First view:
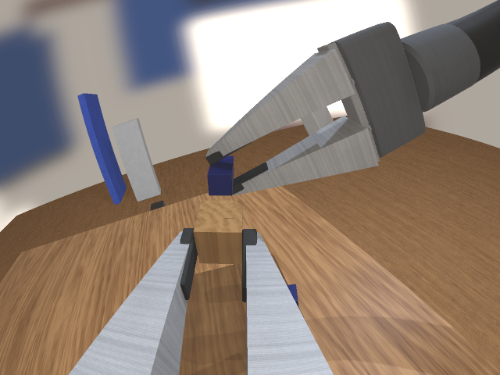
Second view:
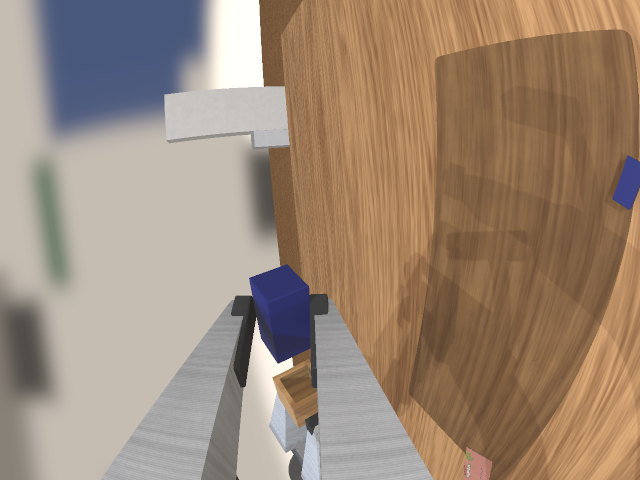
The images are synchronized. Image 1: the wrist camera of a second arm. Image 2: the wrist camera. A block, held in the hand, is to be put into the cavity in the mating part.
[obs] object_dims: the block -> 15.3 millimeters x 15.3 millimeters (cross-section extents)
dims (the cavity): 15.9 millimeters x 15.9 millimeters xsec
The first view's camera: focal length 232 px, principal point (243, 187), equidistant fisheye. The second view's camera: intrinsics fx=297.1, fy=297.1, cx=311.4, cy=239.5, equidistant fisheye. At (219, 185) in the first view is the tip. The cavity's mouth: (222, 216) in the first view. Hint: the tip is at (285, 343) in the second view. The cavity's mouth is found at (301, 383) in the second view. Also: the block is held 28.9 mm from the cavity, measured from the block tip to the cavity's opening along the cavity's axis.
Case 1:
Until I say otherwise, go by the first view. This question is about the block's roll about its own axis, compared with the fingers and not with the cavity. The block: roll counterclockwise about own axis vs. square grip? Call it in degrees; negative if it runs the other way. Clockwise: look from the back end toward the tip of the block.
+31

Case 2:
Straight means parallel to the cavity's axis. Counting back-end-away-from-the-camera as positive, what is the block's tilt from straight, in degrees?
3 degrees

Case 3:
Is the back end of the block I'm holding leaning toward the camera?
No.

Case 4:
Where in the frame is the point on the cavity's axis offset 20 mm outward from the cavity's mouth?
(225, 196)

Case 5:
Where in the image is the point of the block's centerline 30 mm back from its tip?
(223, 166)

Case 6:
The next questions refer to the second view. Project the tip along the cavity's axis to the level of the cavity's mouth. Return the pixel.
(293, 379)

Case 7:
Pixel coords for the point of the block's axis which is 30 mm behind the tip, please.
(278, 288)

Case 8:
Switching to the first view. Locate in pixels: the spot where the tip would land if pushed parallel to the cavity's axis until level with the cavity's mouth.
(215, 213)

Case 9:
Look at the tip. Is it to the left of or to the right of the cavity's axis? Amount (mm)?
left, 4 mm

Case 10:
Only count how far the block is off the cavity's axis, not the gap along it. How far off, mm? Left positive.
4 mm

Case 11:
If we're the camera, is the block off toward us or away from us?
toward us
